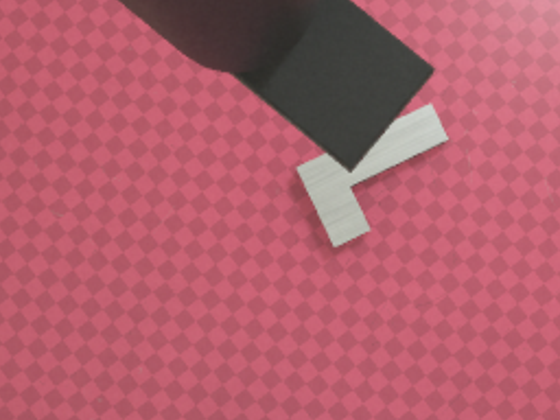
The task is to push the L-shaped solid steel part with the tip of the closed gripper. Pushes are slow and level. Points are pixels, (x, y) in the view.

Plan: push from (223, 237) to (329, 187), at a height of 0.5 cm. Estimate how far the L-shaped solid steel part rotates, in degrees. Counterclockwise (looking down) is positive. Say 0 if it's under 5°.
0
